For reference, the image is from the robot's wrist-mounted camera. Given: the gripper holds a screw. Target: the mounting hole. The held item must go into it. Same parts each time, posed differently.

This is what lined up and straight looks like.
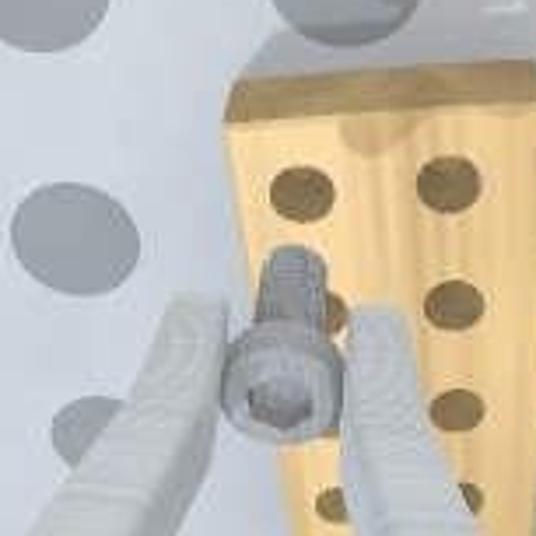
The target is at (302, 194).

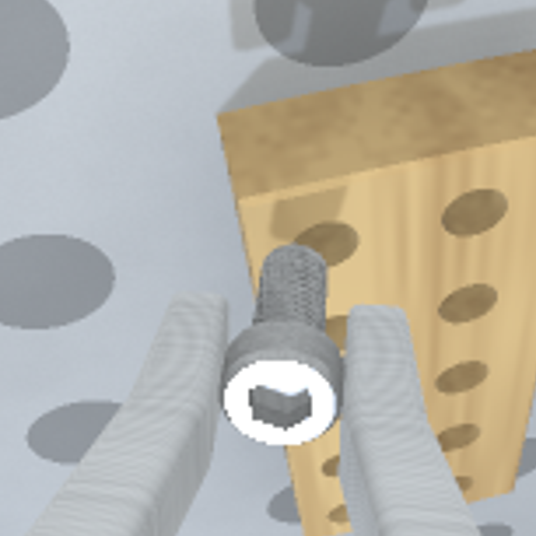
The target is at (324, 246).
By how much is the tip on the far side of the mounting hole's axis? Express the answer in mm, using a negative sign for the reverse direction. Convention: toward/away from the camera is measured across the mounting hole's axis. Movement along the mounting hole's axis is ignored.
-4

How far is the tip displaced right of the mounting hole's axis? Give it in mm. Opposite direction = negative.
-5
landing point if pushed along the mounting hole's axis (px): (285, 239)
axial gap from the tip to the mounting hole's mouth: 6 mm

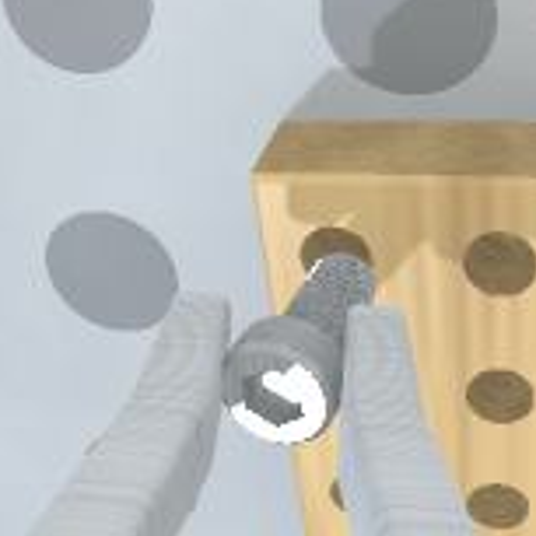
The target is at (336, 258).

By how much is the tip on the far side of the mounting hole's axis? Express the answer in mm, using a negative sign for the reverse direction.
+1

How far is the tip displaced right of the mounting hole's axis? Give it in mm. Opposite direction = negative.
+2
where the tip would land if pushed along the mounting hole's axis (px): (349, 271)
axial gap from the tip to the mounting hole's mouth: 2 mm

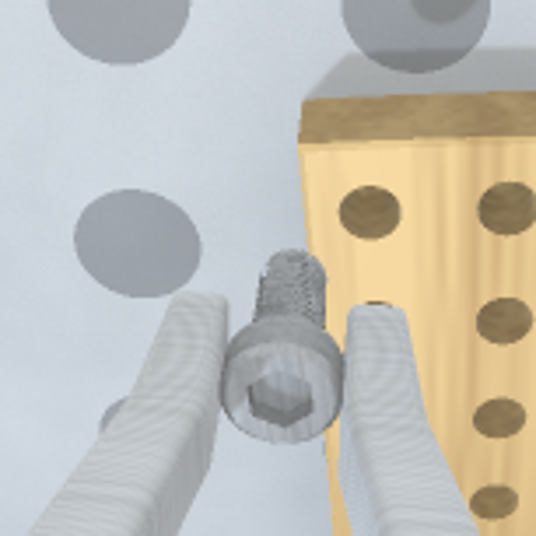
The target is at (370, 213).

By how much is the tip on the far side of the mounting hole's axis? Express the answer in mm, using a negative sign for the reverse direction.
-6

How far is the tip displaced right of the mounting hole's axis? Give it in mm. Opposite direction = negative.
-12
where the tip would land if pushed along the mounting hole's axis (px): (303, 178)
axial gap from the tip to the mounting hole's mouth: 30 mm

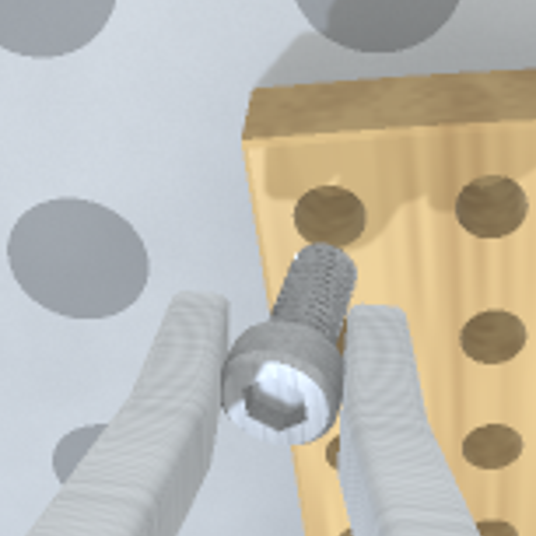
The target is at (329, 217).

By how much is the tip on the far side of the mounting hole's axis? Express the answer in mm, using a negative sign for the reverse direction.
+5

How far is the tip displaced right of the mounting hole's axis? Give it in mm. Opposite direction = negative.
0
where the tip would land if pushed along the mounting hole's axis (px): (326, 243)
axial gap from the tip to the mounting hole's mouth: 7 mm

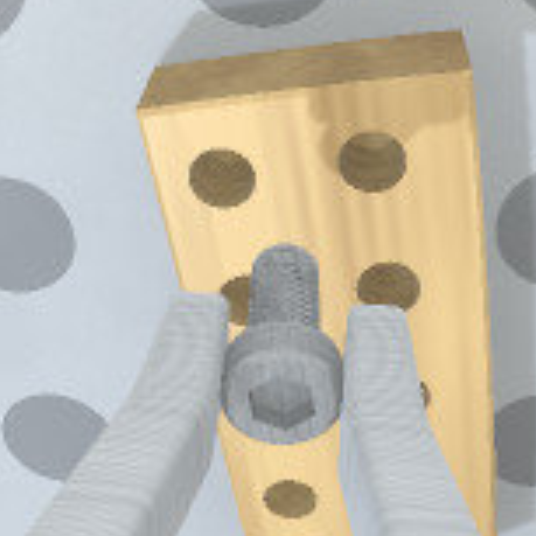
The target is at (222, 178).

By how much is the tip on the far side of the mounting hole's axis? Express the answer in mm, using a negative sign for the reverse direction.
+3

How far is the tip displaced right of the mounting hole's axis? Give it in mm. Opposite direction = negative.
+12
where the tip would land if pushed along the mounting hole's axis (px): (292, 205)
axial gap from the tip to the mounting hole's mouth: 19 mm

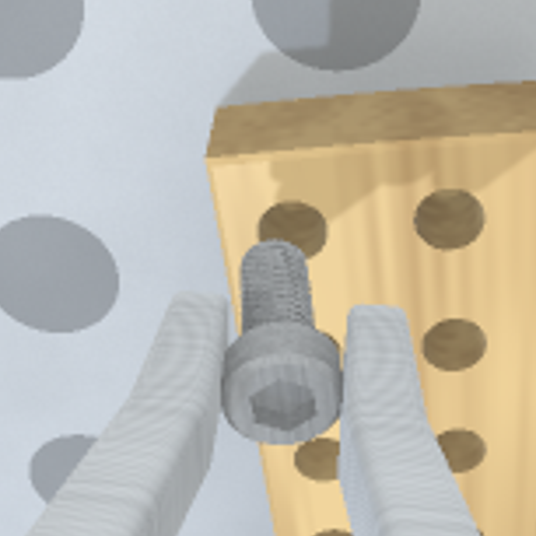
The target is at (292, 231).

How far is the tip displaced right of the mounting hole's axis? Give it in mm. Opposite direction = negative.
-2
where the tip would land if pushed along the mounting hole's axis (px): (276, 230)
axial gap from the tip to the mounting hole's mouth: 10 mm

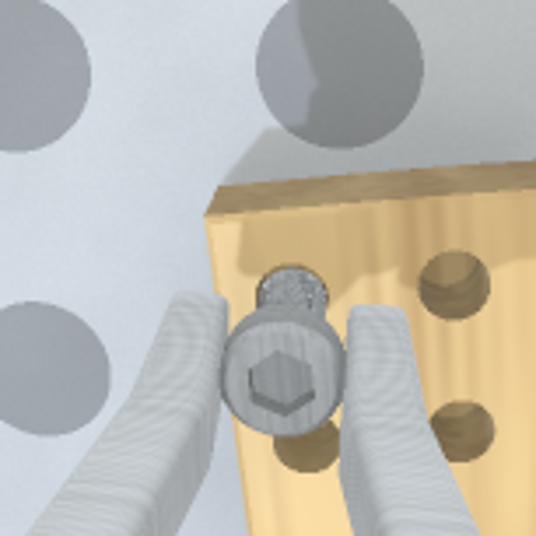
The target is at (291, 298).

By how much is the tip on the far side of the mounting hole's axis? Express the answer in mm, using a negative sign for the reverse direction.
0

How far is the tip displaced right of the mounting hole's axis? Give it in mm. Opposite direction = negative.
0
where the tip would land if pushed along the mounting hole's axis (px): (292, 298)
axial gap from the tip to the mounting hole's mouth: 0 mm
